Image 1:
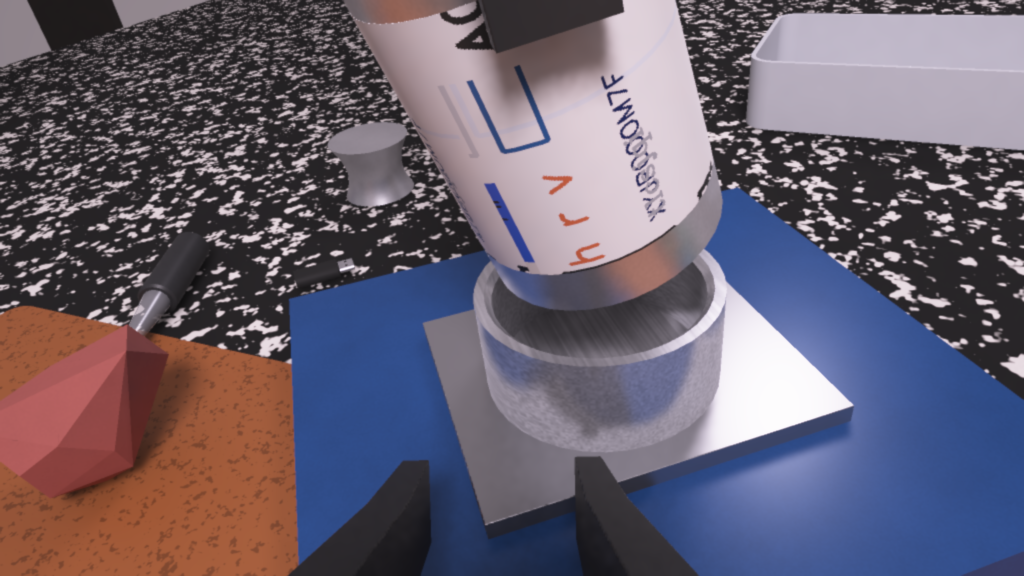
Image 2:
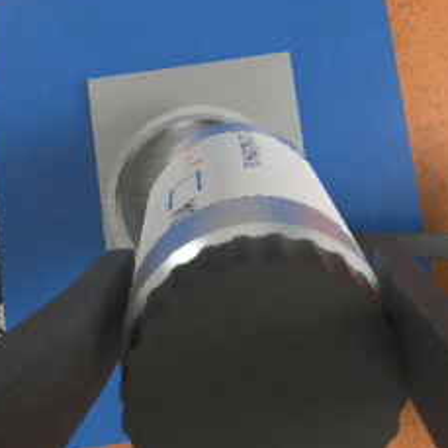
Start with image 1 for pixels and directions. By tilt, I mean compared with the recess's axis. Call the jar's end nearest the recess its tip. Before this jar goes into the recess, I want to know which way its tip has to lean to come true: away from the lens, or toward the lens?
Toward the lens

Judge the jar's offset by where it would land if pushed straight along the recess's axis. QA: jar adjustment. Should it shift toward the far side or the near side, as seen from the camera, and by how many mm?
Far side, 13.9 mm

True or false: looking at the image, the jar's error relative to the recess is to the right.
True

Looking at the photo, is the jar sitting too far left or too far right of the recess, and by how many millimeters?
Too far right, 3.0 mm

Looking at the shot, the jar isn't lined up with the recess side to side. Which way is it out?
Right

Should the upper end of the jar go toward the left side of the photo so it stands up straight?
No

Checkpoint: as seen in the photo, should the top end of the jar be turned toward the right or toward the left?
right
